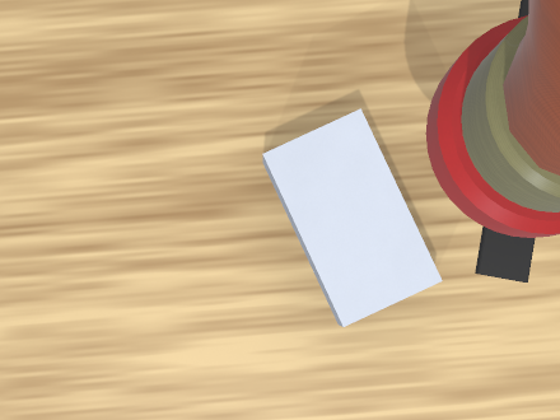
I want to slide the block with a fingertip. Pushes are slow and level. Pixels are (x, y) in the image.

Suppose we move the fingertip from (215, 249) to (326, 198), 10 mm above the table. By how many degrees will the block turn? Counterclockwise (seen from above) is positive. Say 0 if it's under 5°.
-24
